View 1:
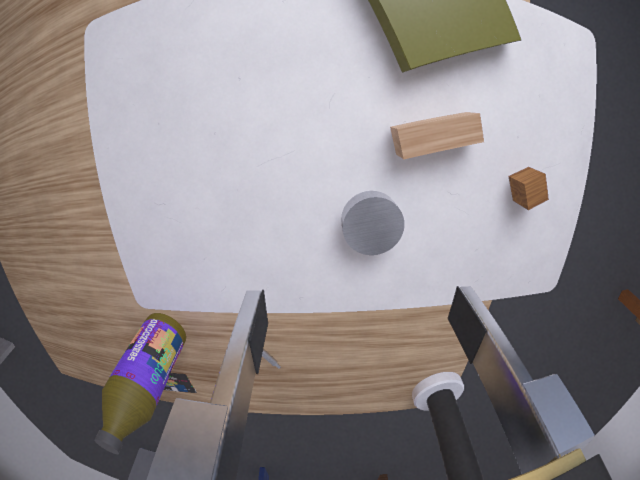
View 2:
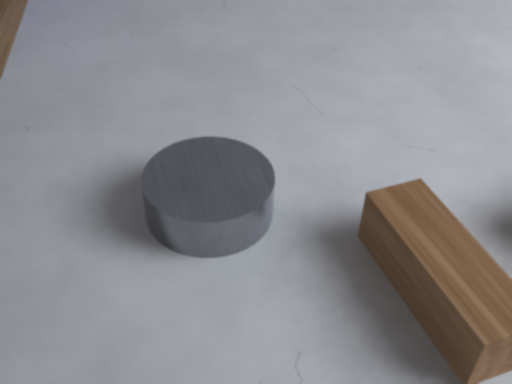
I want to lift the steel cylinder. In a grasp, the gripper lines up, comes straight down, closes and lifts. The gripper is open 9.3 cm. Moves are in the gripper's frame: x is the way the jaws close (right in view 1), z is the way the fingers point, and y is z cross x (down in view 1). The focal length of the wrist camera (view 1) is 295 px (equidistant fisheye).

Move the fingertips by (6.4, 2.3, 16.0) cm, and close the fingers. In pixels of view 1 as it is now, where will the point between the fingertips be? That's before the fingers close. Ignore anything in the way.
(402, 224)

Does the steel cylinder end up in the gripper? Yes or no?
No
